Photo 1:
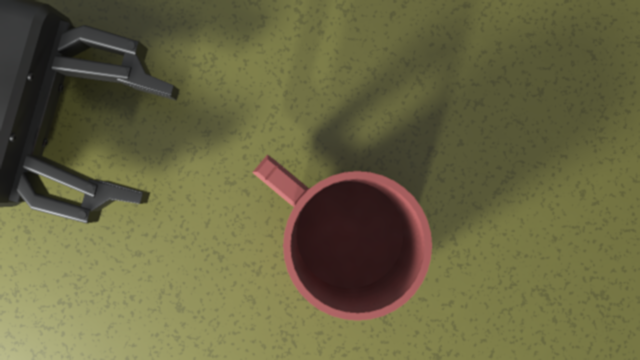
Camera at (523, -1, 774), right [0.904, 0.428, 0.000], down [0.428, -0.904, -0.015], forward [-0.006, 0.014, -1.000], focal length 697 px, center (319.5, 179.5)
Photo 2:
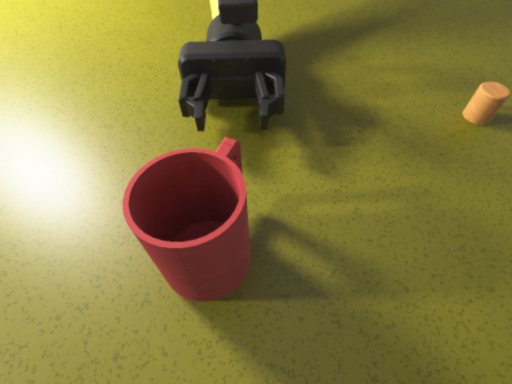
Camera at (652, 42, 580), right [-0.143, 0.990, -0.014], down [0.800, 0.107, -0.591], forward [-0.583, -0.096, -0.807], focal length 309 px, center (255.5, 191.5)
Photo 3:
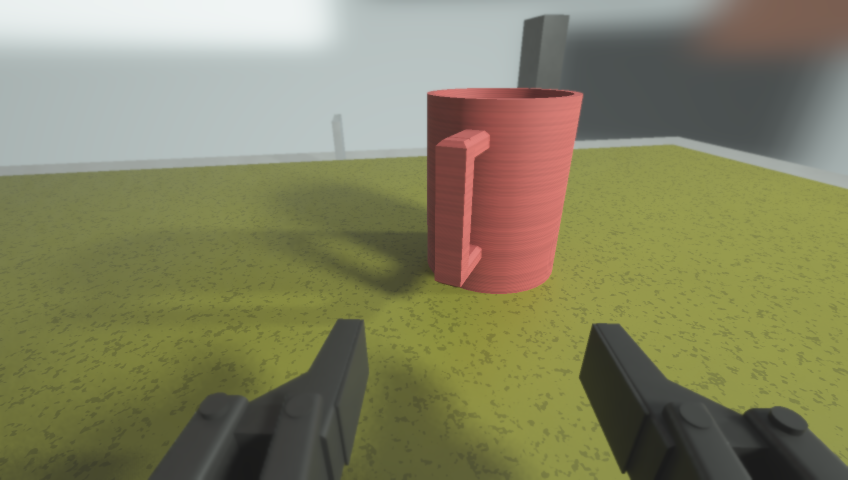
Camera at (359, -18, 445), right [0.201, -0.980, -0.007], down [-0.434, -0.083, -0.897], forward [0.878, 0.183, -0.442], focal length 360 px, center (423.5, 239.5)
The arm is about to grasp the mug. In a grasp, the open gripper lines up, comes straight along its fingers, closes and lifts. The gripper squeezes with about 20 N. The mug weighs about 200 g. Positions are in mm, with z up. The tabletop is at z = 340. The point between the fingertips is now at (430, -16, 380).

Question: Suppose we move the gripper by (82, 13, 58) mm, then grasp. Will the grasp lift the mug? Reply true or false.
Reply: false
